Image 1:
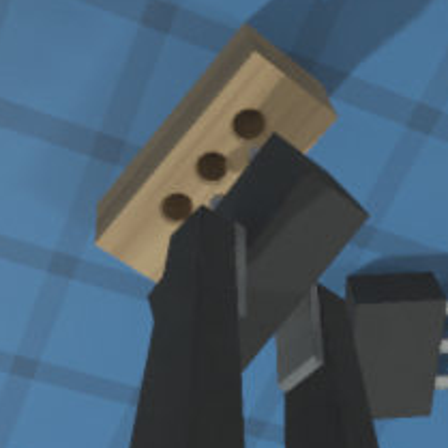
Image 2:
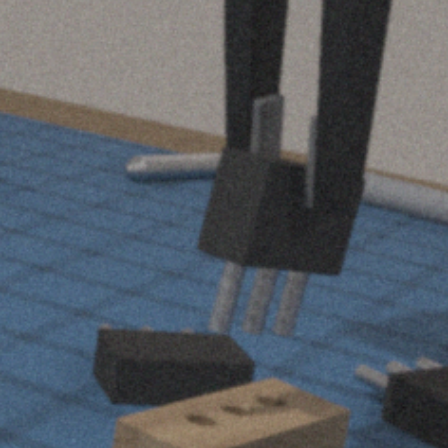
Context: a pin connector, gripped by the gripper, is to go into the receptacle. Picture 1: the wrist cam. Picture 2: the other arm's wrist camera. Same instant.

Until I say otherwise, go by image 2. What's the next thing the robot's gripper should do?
Tilt the pin connector's tail end 6° to the left and 8° nearer to the camera, pivoting on its leading end. Move the pin connector 1 mm nearer to the camera. Then slide it straight in.

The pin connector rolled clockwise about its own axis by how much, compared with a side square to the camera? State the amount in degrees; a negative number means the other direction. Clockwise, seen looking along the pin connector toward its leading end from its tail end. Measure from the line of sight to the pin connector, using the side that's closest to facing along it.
35
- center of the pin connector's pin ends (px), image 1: (220,204)
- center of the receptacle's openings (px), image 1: (212,168)
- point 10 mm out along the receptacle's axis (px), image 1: (216,189)
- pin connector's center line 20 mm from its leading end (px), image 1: (242,242)
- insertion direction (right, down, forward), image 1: [-0.10, -0.52, 0.85]
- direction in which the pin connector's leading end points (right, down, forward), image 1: [-0.21, -0.39, 0.90]
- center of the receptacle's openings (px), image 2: (238,408)
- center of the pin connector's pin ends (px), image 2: (251,332)
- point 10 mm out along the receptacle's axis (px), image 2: (245,367)
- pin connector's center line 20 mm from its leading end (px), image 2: (274,245)
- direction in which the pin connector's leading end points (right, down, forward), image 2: [-0.25, 0.96, 0.13]
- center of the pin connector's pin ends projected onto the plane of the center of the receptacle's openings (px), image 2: (238,407)
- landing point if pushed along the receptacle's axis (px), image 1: (213,164)
